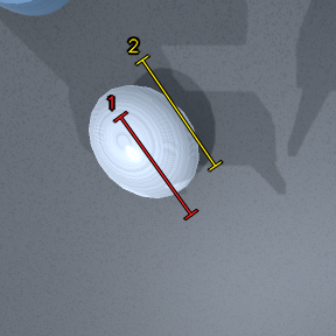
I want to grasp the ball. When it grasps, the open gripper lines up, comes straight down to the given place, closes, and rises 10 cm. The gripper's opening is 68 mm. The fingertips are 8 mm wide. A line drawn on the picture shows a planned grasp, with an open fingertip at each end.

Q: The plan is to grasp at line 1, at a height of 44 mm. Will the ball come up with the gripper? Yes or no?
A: No
